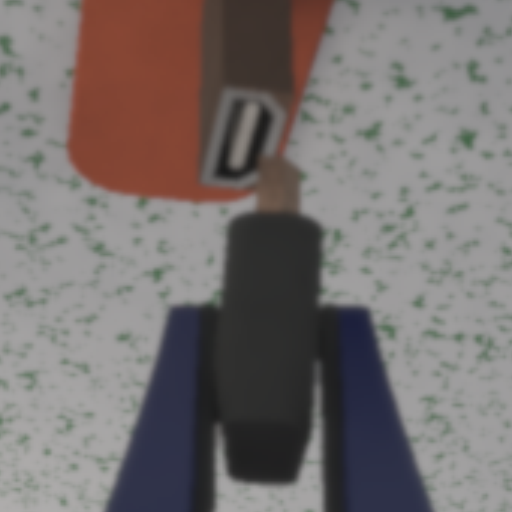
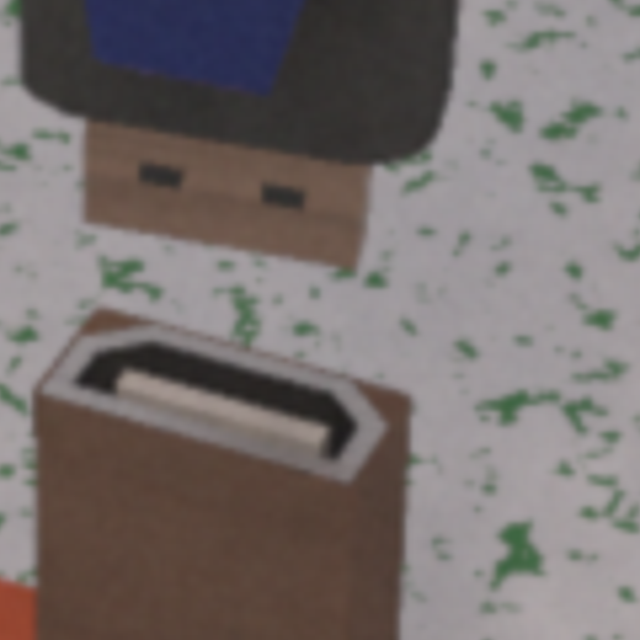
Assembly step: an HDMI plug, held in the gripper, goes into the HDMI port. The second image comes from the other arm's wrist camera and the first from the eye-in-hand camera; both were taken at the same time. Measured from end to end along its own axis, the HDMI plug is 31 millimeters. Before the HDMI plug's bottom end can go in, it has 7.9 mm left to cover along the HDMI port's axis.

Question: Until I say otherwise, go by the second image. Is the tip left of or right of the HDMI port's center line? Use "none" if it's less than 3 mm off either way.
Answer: none
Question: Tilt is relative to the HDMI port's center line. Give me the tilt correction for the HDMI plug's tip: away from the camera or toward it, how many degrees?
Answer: Toward the camera, 5°
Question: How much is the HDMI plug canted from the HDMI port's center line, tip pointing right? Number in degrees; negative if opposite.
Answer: -1
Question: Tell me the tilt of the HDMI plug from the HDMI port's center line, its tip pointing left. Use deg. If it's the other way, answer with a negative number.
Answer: 1
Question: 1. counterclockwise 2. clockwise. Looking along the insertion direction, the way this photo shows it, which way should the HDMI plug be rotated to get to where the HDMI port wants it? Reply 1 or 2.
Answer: 2
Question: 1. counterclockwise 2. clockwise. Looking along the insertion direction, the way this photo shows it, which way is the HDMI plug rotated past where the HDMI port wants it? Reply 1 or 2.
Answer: 1
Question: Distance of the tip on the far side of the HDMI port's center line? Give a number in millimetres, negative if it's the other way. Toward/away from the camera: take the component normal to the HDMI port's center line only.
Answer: 4.0
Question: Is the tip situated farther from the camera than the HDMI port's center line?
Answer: yes
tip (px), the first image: [280, 193]
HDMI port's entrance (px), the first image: [244, 141]
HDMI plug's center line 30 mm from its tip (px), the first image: [262, 449]
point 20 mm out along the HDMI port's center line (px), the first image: [245, 289]
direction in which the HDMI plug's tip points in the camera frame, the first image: [0.08, -0.82, 0.56]
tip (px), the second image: [228, 221]
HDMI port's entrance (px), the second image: [222, 394]
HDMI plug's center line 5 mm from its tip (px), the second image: [232, 145]
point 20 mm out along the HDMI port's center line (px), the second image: [229, 69]
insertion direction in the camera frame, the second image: [0.02, 0.78, 0.63]
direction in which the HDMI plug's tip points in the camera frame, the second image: [0.01, 0.72, 0.69]
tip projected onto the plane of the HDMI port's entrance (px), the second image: [225, 345]
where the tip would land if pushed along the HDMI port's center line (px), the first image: [278, 137]
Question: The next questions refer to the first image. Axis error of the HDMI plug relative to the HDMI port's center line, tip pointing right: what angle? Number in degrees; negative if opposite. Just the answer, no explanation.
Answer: 5
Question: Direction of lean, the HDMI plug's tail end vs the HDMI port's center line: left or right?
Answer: left
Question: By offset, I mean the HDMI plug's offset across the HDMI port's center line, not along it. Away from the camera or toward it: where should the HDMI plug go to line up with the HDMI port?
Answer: Away from it
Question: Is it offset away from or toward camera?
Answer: Toward
